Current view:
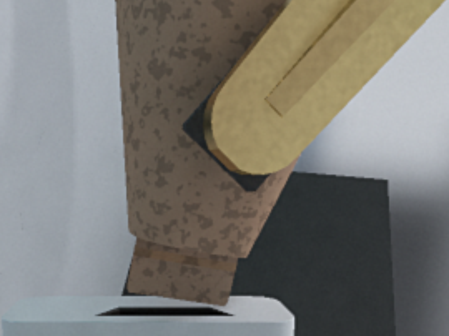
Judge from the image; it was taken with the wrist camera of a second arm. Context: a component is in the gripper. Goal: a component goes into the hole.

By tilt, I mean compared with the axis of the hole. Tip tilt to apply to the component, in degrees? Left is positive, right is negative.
-11°
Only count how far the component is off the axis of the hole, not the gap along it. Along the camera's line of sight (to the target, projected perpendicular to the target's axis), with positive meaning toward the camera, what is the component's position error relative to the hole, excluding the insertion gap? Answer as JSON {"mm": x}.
{"mm": -1.8}
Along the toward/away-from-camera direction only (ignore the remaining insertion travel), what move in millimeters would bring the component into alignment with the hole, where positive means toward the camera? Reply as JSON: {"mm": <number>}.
{"mm": 1.8}
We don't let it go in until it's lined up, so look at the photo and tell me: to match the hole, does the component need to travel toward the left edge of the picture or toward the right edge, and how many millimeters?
Toward the left edge, 1.7 mm
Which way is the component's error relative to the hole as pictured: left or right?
Right
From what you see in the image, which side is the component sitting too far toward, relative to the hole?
The right
